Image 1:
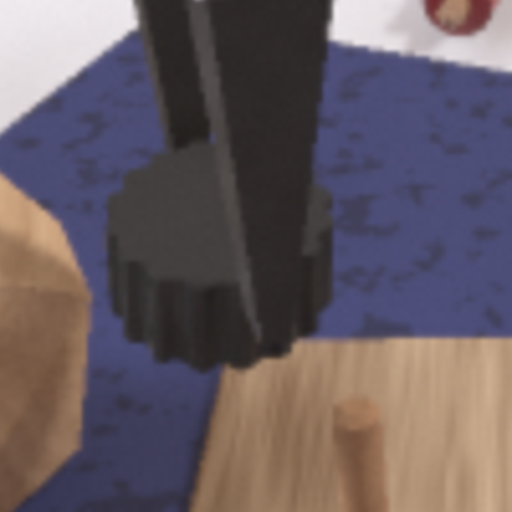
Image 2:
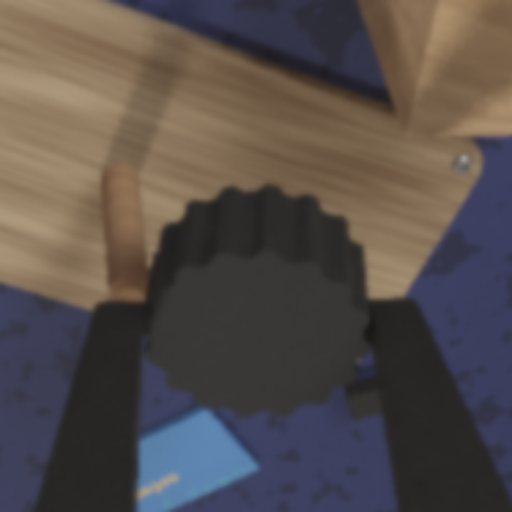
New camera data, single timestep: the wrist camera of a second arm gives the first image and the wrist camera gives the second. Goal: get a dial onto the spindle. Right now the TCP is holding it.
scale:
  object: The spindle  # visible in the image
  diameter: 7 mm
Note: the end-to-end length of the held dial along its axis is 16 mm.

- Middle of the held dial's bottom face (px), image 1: x=221, y=292
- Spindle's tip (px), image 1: x=356, y=405
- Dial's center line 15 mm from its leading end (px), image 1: x=219, y=213
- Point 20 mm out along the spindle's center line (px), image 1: x=346, y=286
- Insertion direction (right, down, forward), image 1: [0.05, 0.90, 0.43]
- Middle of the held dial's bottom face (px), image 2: x=259, y=270
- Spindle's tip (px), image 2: x=130, y=298
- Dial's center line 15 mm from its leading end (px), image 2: x=255, y=337
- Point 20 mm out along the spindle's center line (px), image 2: x=138, y=381
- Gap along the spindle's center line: 11.3 mm
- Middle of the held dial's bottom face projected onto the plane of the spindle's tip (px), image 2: x=248, y=227
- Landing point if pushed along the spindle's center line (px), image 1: x=228, y=355

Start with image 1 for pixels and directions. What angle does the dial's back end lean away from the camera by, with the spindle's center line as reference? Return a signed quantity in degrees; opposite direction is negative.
-9

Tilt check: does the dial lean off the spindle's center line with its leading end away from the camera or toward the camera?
Away

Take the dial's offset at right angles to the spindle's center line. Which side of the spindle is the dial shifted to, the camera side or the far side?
The far side, 14.9 mm.

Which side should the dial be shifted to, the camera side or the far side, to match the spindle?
The camera side, 14.9 mm.

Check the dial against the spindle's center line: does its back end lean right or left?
Right

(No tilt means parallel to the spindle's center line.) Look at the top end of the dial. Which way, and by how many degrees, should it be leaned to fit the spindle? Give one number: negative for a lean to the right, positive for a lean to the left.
+4°

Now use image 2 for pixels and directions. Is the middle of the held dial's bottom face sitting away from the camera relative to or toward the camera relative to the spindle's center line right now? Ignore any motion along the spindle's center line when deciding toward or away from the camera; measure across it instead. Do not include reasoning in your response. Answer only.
Toward
